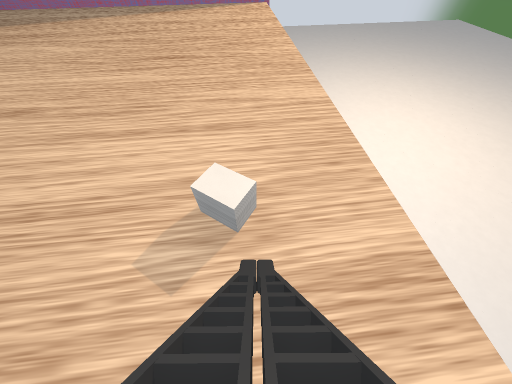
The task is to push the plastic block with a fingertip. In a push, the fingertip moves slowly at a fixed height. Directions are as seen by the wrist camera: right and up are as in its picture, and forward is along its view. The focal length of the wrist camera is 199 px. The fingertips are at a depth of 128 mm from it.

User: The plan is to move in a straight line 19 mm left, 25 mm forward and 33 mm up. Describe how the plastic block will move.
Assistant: It slides along with almost no turn.
